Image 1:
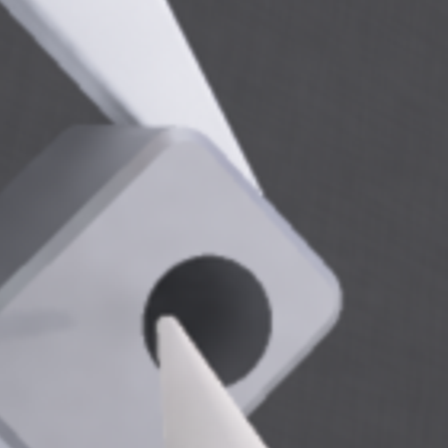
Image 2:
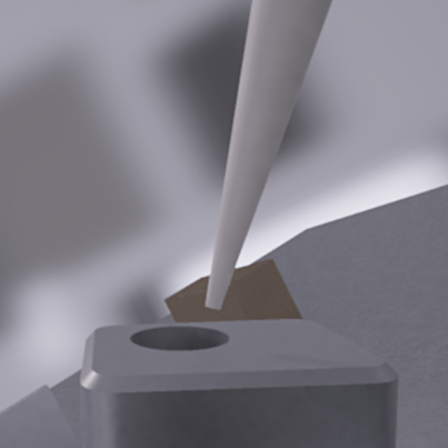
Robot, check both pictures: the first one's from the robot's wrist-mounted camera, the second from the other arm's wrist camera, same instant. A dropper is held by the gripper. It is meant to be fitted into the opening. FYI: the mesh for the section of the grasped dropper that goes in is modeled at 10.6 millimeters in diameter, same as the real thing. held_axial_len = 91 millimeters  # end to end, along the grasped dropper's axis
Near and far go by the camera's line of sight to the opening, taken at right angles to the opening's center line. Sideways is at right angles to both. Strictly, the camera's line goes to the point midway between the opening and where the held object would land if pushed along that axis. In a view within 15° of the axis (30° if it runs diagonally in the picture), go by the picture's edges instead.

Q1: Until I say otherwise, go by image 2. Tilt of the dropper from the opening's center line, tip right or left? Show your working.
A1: Tip at (212, 307)
30 mm back along its center line: (267, 94)
If it were straight, that would be at (210, 86)
The difference has a component of 58.2 px right
At about 7.66 px/mm, that's 58.2 / 7.66 = 7.6 mm
Its tail end leans asin(7.6 / 30) = 15° that way, so its tip points left
So: Left

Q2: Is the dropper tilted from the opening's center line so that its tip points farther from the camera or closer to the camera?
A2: Closer

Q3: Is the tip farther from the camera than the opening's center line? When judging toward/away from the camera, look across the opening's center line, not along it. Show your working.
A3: Image 2: tip at (212, 307), opening at (179, 337)
Image 1: tip at (167, 325), opening at (207, 322)
Let g be the gap along the axis, d the offset away from image 2's camera, and s the offset to the right in image 2
s ≈ 4.9 mm
In image 2 it looks 4.2 mm out along the axis: 0.97 g + 0.25 d - 0.01 s = 4.2
In image 1 it looks -3.8 mm out along the axis: 0.34 g + 0.79 d - 0.51 s = -3.8
Solving: g = 5.4 mm, d = -4.0 mm
So: No

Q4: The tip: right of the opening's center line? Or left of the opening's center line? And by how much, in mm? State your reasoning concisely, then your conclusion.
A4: Tip at (212, 307), opening at (179, 337)
Gap along the axis ≈ 5.4 mm
Pushed straight in, it lands at (212, 344)
Its miss has a component of 33.6 px right
Scale that way ≈ 6.88 px/mm
Offset = 33.6 / 6.88 = 4.9 mm
So: 4.9 mm right
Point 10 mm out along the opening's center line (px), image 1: (238, 336)
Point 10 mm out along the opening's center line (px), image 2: (178, 272)
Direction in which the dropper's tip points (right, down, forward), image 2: [-0.23, 0.97, 0.10]
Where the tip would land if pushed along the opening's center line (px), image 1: (152, 318)

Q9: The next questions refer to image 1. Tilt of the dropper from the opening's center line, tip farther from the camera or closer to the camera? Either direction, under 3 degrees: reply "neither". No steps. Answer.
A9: Farther

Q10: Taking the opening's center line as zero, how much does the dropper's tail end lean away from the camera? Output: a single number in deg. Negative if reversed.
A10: -4
